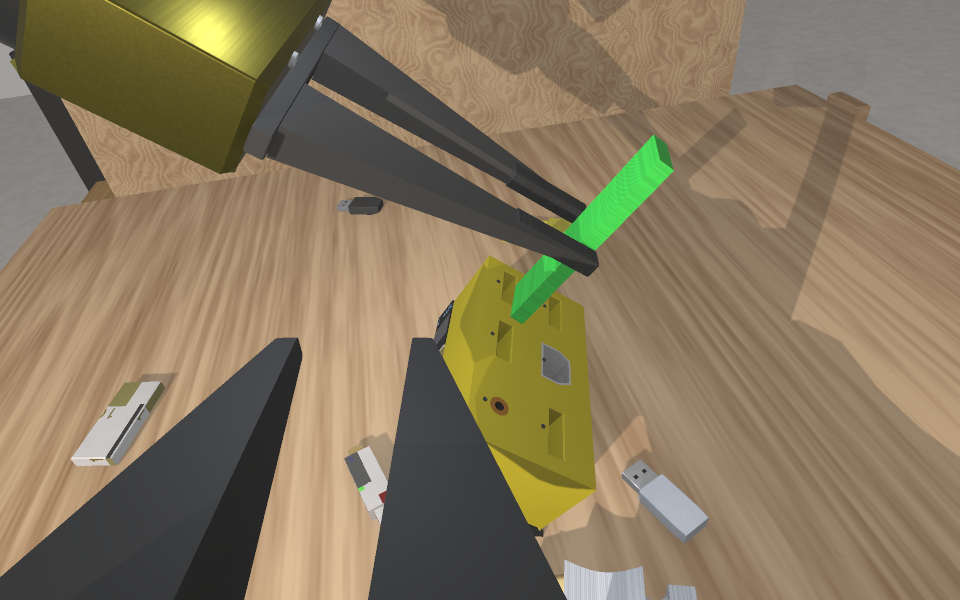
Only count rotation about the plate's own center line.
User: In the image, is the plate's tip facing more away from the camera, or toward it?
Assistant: away
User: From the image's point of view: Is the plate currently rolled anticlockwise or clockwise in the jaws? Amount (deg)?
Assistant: clockwise, 9 degrees
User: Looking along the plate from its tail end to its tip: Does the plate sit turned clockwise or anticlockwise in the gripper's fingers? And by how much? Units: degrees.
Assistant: clockwise, 9 degrees
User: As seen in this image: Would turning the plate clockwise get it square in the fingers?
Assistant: no
